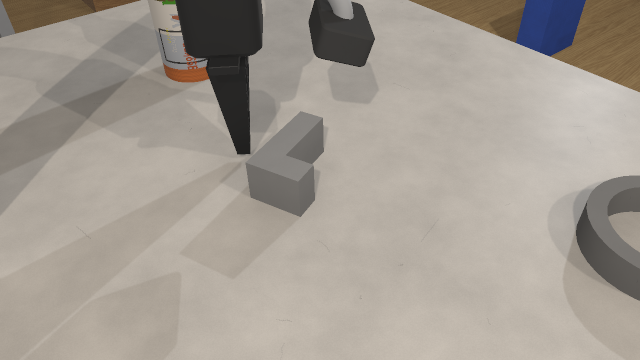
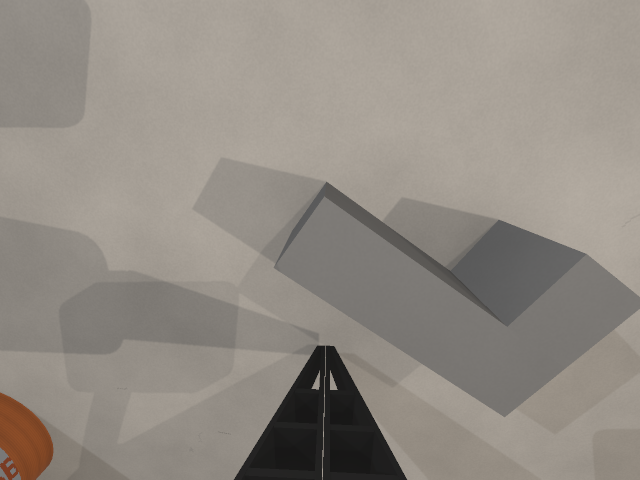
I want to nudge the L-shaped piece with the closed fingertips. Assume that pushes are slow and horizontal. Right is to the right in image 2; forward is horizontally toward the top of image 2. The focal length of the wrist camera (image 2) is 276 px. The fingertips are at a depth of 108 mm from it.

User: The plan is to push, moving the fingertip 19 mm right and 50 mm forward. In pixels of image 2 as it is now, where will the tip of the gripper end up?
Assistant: (382, 234)

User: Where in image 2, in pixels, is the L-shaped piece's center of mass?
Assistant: (435, 287)

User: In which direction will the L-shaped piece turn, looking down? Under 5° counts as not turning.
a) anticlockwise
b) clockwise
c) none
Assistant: b
